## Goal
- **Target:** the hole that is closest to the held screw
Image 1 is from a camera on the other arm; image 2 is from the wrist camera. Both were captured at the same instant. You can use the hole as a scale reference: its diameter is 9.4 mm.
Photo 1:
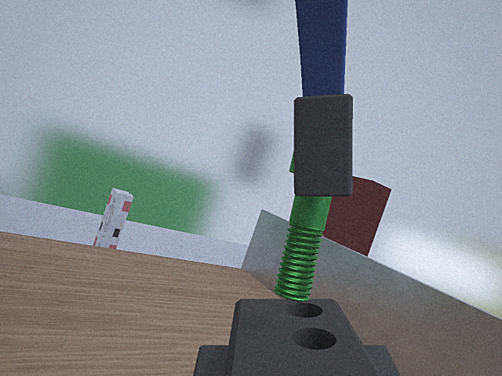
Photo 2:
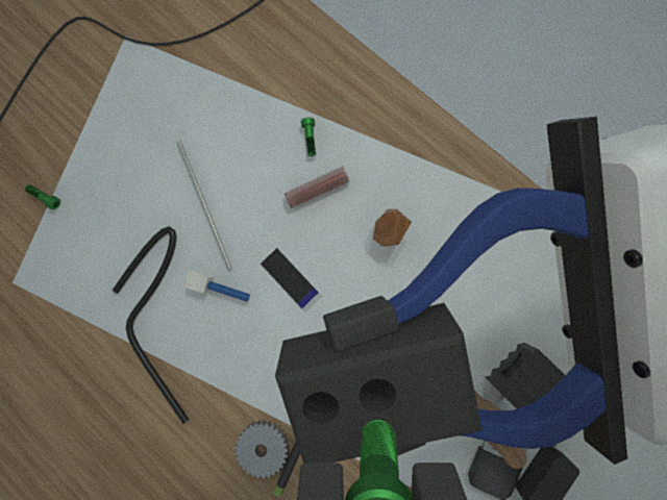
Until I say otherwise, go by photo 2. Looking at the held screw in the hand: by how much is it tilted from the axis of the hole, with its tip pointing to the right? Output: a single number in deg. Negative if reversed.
4
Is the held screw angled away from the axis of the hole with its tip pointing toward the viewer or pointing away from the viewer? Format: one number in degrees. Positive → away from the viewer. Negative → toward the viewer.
13
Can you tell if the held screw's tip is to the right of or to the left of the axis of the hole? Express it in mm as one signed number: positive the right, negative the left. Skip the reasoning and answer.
-1.3
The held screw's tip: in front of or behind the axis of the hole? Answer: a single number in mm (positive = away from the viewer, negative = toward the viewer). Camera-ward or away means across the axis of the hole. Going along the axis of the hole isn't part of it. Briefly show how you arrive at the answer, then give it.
Photo 2: tip at x=378, y=435, hole at x=377, y=395
Photo 1: tip at x=291, y=295, hole at x=313, y=338
Let g be the gap along the axis, d the offset away from photo 2's camera, and s the offset to the right in photo 2
s ≈ -1.3 mm
In photo 2 it looks 8.8 mm out along the axis: 0.56 g + 0.83 d + 0.01 s = 8.8
In photo 1 it looks 8.2 mm out along the axis: 0.89 g - 0.04 d - 0.45 s = 8.2
Solving: g = 8.8 mm, d = 4.7 mm
=> 4.7
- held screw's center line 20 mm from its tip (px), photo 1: x=311, y=205
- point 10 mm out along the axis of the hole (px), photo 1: x=313, y=291
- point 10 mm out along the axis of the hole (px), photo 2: x=382, y=421
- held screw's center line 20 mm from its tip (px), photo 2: x=379, y=486
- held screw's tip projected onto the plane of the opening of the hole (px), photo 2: x=375, y=412
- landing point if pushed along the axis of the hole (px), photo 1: x=291, y=334
